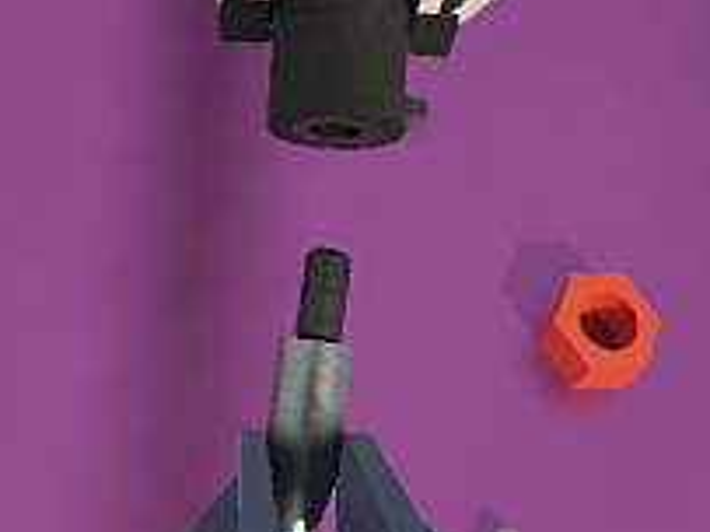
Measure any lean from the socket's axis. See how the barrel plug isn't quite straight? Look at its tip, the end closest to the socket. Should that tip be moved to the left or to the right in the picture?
Left
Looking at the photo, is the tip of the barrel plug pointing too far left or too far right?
It's pointing too far right.
